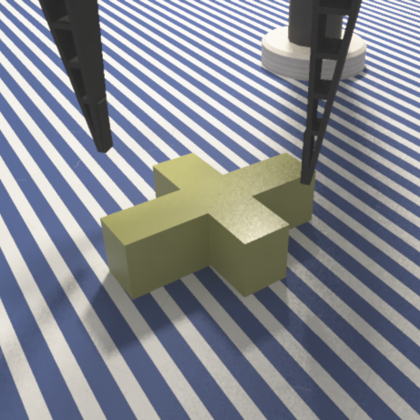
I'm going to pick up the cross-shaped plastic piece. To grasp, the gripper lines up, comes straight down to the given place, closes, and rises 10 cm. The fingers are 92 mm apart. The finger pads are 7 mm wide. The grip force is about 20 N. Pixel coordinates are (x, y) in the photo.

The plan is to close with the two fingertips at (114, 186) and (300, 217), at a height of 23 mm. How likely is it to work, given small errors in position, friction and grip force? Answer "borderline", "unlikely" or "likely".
likely
